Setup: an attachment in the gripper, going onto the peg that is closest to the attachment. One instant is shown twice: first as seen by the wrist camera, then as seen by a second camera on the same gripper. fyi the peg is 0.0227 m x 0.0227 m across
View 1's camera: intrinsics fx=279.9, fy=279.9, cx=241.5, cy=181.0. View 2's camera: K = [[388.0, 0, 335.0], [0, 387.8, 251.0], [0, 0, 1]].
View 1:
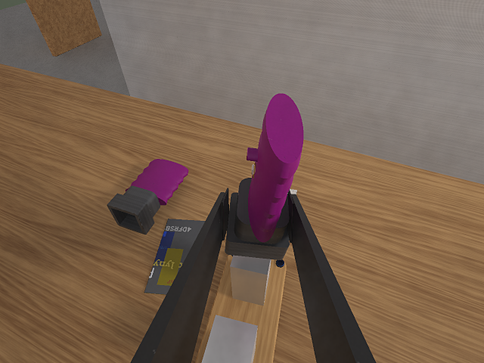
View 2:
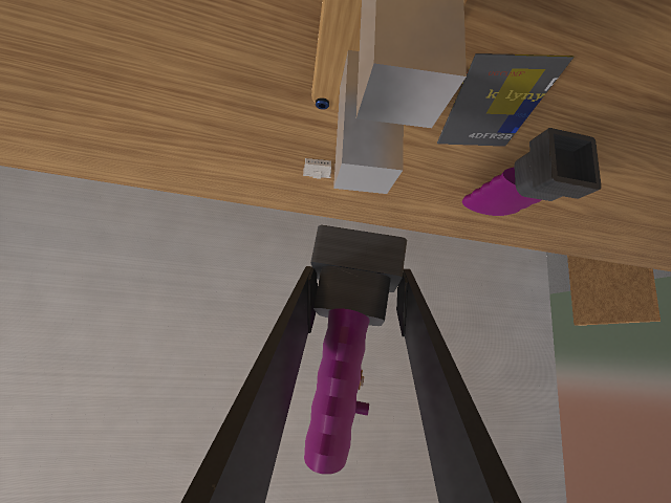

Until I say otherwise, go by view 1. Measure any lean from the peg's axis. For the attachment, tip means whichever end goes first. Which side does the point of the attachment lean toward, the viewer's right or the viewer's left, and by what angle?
The viewer's left, 7°

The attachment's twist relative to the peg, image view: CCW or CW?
CCW

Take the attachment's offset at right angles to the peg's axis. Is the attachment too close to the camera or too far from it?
Too close

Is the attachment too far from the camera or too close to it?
Too close to the camera, by 2 mm.

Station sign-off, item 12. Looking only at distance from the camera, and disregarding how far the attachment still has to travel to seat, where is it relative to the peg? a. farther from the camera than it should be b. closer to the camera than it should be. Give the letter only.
b

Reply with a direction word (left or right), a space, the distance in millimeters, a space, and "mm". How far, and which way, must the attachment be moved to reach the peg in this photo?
left 1 mm

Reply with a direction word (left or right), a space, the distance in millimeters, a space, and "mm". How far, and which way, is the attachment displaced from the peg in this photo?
right 1 mm
